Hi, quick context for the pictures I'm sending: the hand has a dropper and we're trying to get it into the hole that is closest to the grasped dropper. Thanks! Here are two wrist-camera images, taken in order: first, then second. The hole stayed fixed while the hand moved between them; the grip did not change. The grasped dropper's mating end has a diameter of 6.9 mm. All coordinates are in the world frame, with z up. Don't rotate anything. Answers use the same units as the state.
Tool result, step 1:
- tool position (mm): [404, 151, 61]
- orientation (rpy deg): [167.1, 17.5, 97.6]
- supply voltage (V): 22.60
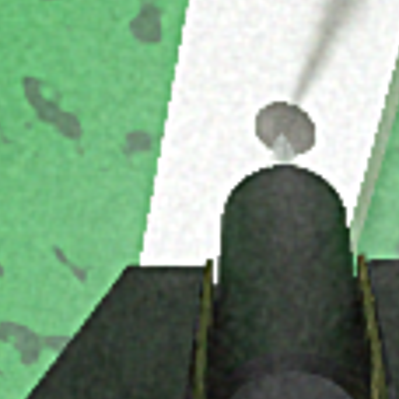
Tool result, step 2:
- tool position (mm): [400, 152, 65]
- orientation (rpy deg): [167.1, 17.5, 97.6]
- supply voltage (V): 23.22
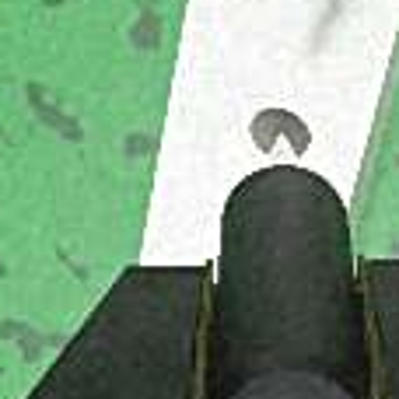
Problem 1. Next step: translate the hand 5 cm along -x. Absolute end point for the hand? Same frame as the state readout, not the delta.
[350, 152, 65]

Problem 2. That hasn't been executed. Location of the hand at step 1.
[404, 151, 61]
